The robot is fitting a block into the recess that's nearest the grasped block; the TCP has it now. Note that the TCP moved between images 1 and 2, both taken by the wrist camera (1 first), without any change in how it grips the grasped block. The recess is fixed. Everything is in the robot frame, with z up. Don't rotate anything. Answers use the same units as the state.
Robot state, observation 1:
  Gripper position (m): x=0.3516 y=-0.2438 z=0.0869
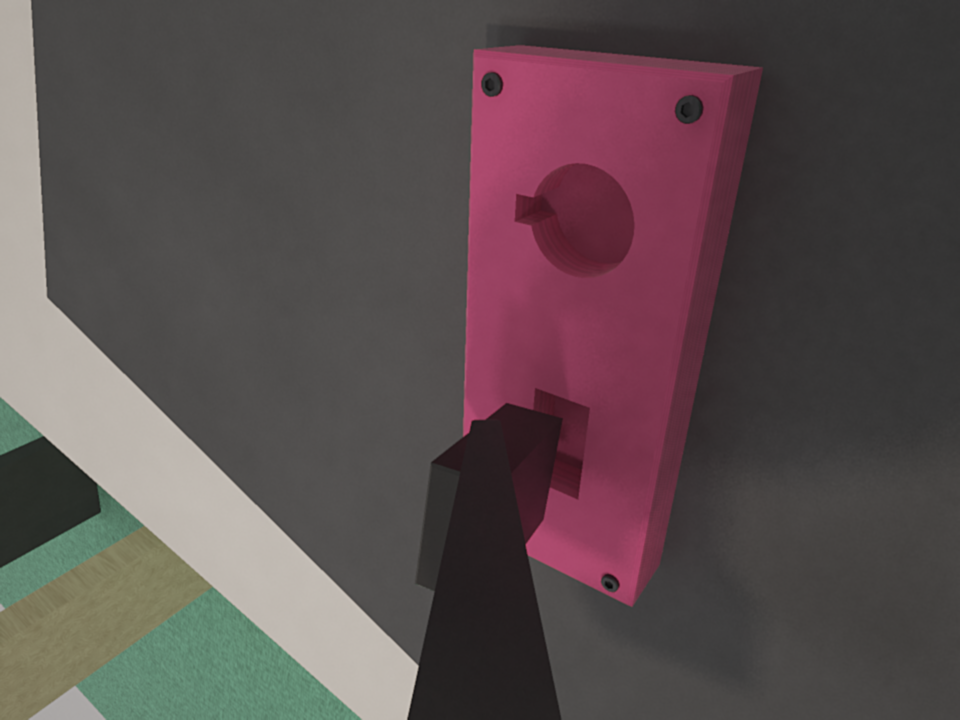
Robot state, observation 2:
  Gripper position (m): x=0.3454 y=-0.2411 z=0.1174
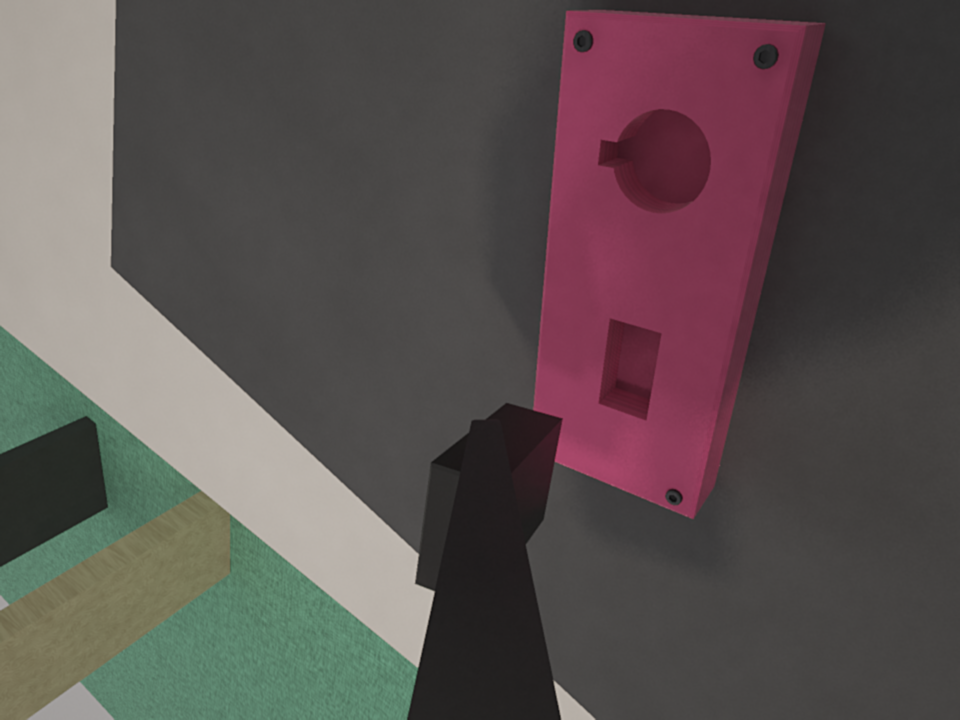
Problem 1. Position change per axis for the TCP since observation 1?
x=-0.0062 y=0.0027 z=0.0305
